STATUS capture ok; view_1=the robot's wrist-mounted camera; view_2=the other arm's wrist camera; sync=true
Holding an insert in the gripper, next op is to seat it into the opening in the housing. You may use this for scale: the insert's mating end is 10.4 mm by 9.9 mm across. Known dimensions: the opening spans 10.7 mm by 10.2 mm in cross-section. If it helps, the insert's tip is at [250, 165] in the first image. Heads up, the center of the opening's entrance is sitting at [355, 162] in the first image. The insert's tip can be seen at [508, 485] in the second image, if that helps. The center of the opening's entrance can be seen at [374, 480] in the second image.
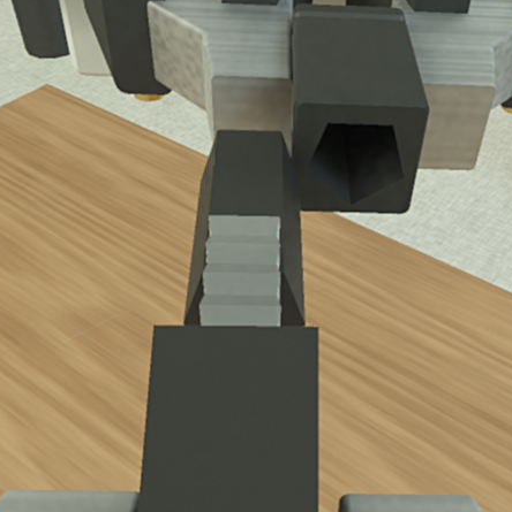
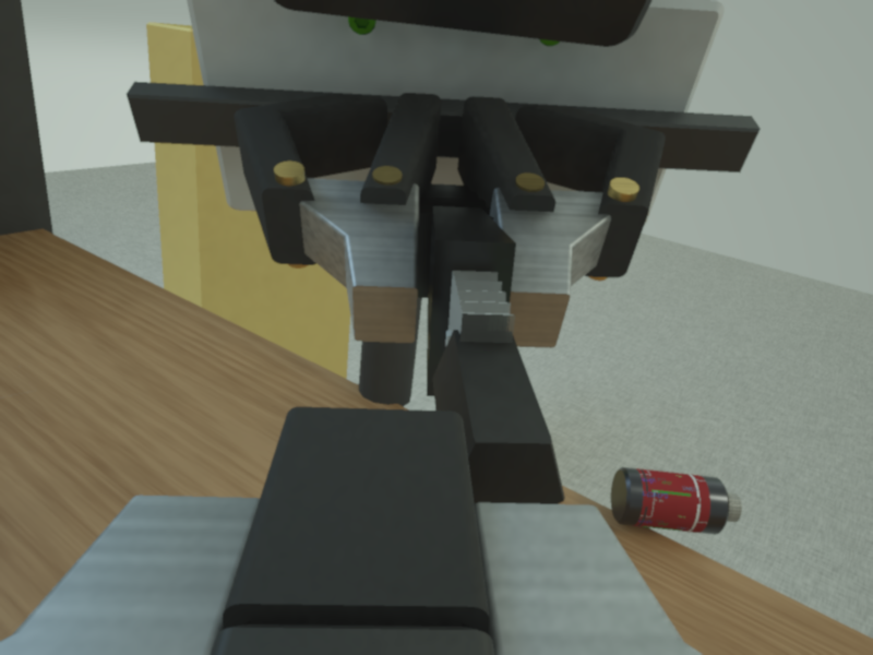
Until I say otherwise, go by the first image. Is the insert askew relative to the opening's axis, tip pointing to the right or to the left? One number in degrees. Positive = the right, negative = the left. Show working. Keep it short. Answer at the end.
Tip at [250, 165]
30 mm back along its center line: [241, 397]
If it were straight, that would be at [234, 397]
The difference has a component of 7.0 px to the right
At about 13.44 px/mm, that's 7.0 / 13.44 = 0.5 mm
Its back end leans asin(0.5 / 30) = 1° that way, so its tip points to the left
So: -1
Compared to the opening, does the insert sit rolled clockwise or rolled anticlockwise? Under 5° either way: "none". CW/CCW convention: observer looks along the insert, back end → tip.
none
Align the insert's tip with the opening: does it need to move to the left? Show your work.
Tip at [250, 165], opening at [355, 162]
Gap along the axis ≈ 0.5 mm
Pushed straight in, it lands at [250, 162]
Its miss has a component of 105.5 px to the left
Scale that way ≈ 9.52 px/mm
Offset = 105.5 / 9.52 = 11.1 mm
So: No
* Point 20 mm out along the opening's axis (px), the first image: [371, 296]
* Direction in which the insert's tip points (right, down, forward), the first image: [-0.03, -0.72, 0.70]
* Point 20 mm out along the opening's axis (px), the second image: [383, 365]
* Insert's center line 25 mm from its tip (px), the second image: [475, 350]
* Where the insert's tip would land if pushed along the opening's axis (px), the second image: [508, 488]
